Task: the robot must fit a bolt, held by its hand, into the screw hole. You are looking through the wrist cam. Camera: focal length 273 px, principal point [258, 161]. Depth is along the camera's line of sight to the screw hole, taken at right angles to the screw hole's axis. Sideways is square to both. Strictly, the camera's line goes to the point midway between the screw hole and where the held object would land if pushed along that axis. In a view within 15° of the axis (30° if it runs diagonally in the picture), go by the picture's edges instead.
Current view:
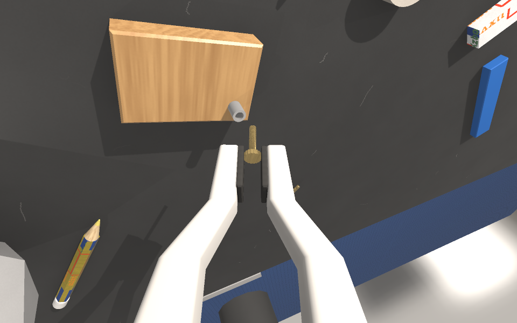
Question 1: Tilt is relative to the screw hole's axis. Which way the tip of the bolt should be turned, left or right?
It should be turned to the left.
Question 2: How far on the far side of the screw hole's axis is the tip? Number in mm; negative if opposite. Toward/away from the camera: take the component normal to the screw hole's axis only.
-6.0
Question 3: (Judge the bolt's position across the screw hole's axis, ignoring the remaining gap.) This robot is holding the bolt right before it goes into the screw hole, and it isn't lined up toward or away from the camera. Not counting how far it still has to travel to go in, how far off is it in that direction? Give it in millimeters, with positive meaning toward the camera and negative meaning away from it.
+6.0 mm
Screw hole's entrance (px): [239, 116]
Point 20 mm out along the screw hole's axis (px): [252, 140]
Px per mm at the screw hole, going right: 2.0
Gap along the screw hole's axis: 19.5 mm
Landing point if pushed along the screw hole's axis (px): [239, 104]
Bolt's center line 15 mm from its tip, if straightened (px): [265, 148]
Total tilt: 22°
